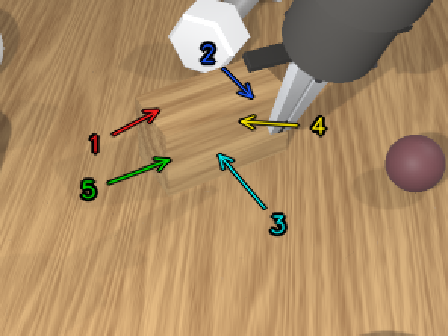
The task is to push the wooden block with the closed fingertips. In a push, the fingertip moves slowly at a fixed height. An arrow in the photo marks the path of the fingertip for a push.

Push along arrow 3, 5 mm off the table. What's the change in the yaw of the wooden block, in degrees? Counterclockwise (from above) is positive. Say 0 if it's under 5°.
0
